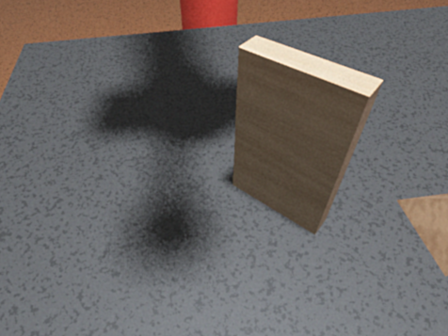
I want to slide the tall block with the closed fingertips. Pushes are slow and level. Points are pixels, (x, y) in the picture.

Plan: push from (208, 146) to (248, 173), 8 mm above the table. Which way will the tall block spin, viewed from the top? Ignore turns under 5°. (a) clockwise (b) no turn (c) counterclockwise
b
